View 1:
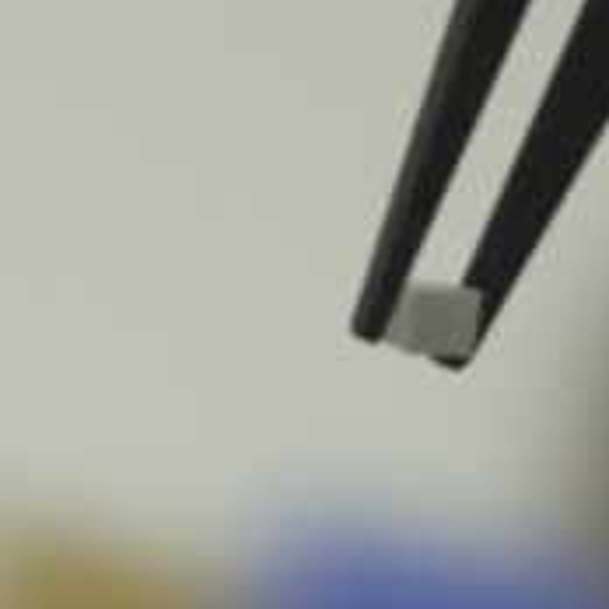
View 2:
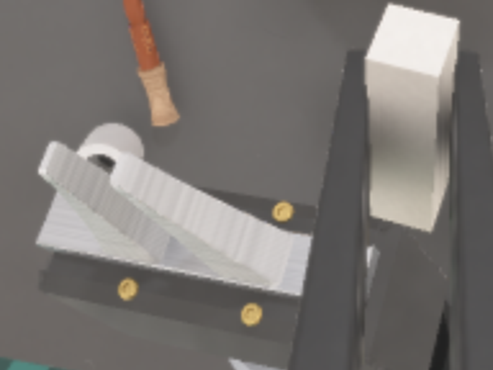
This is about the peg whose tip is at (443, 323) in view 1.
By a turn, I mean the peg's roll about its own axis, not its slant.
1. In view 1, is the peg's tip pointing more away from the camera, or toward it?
toward

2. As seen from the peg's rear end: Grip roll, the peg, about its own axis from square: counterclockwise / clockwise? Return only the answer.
clockwise

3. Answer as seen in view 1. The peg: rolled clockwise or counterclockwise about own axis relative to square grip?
counterclockwise

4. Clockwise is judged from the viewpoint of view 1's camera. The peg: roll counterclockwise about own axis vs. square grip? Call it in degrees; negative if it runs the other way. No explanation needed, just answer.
16

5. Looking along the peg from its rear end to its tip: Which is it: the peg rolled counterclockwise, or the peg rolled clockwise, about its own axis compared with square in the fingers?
clockwise
